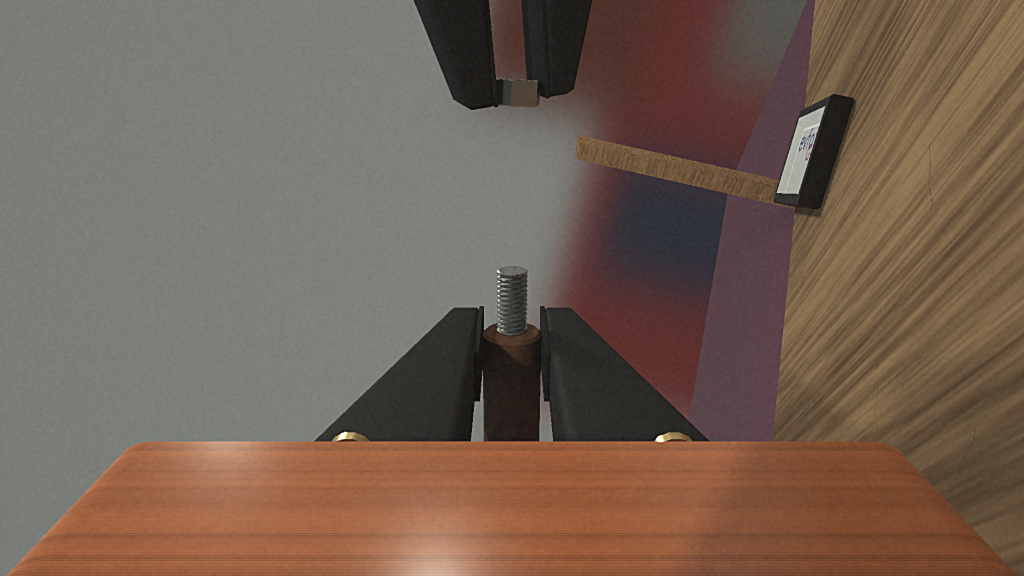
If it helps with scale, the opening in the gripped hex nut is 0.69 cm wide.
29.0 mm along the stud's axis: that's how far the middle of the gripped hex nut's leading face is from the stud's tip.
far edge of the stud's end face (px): (512, 265)
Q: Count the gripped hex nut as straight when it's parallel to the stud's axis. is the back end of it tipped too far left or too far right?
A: right
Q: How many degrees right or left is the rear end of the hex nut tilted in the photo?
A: 2.3° right.
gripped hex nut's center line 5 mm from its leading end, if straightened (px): (515, 80)
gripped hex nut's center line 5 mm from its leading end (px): (516, 80)
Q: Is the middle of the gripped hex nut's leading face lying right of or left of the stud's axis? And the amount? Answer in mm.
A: 0 mm
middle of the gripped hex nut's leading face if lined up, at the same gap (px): (513, 112)
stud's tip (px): (512, 270)
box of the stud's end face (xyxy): [497, 265, 527, 274]
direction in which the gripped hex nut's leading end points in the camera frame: [-0.04, 0.95, 0.32]
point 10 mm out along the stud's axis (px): (512, 218)
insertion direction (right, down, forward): [0.00, 0.95, 0.32]
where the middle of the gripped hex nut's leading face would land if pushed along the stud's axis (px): (514, 240)
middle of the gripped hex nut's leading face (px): (514, 105)
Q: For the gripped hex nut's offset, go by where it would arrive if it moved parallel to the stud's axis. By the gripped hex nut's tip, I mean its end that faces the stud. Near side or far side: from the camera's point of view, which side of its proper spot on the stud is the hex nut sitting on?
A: Far side
